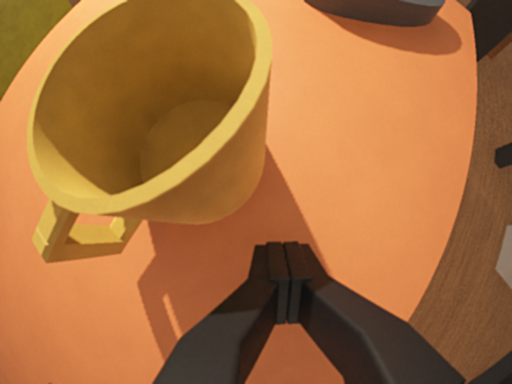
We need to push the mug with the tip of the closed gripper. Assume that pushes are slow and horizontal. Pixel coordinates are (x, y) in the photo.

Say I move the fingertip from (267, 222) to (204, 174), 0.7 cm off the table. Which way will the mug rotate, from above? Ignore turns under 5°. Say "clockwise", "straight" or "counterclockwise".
straight
